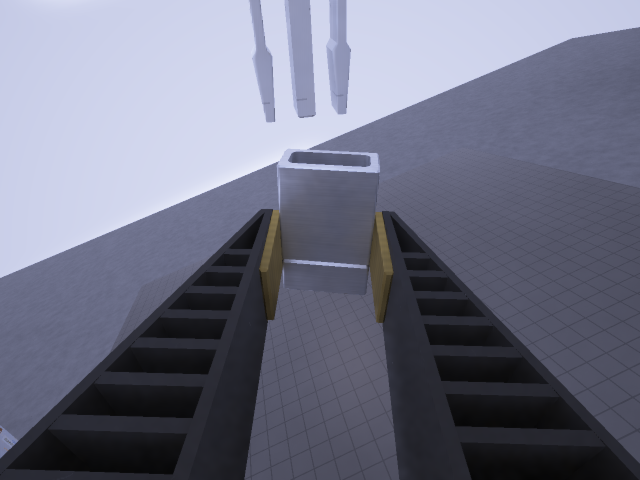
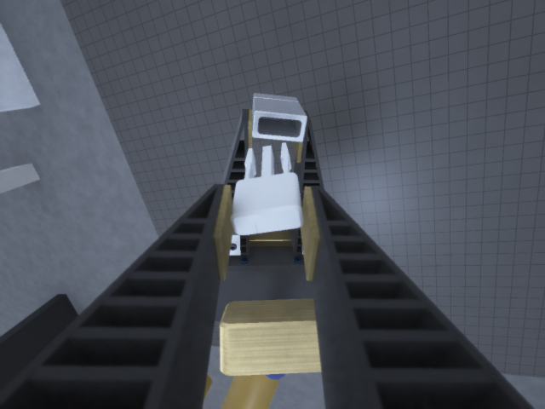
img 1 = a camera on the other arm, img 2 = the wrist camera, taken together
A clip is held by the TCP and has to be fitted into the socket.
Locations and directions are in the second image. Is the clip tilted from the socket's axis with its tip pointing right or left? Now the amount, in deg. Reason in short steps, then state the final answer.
Tip at (268, 152)
30 mm back along its center line: (267, 193)
If it were straight, that would be at (272, 185)
The difference has a component of 6.6 px left
At about 2.91 px/mm, that's 6.6 / 2.91 = 2.3 mm
Its tail end leans asin(2.3 / 30) = 4° that way, so its tip points right
Final answer: 4° right
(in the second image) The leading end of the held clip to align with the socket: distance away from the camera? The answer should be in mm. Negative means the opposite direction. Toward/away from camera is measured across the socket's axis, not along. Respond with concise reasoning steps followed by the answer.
The second image: tip at (268, 152), socket at (279, 127)
The first image: tip at (304, 112), socket at (329, 158)
Let g be the gap along the axis, d the offset away from the second image's camera, and s the offset to the right in the second image
s ≈ -6.9 mm
In the second image it looks 8.6 mm out along the axis: 0.31 g + 0.95 d + 0.08 s = 8.6
In the first image it looks 9.0 mm out along the axis: 0.94 g - 0.34 d + 0.08 s = 9.0
Solving: g = 12.2 mm, d = 5.7 mm
Final answer: -5.7
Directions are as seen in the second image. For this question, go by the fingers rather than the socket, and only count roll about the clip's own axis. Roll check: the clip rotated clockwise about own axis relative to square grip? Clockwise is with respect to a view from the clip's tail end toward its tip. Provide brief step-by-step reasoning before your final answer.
Across its tip, its midline runs from (249, 155) to (287, 149)
Square in the fingers, that would run from (249, 151) to (287, 152)
So it's rolled about 11° counterclockwise
Final answer: No
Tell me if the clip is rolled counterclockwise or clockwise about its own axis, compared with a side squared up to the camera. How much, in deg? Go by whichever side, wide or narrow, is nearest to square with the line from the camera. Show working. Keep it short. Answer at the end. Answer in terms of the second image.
Across its tip, its midline runs from (249, 155) to (287, 149)
Square to the camera, that would run from (249, 151) to (287, 152)
So it's rolled about 11° counterclockwise
Final answer: 11° counterclockwise
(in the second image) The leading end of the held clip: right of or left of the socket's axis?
Left
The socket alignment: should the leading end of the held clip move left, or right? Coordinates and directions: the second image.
Right
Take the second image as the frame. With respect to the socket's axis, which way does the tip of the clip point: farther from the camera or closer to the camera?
Closer
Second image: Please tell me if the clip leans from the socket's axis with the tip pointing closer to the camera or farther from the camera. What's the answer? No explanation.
Closer
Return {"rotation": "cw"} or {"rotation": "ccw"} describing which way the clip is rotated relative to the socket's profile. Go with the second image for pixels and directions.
{"rotation": "ccw"}
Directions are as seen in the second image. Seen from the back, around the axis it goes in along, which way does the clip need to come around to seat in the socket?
Clockwise
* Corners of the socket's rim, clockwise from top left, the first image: (292, 151), (370, 155), (370, 167), (286, 162)
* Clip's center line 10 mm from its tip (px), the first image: (300, 59)
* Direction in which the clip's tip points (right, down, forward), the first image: [0.04, 0.78, 0.63]
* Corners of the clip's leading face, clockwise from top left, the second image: (248, 148), (286, 142), (288, 155), (251, 161)
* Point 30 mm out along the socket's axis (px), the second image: (286, 152)
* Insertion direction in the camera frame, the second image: [-0.06, -0.53, 0.85]
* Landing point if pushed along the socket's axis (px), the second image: (267, 142)
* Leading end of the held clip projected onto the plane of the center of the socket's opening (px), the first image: (305, 169)
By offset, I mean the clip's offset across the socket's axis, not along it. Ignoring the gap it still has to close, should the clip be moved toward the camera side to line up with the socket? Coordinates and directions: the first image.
No
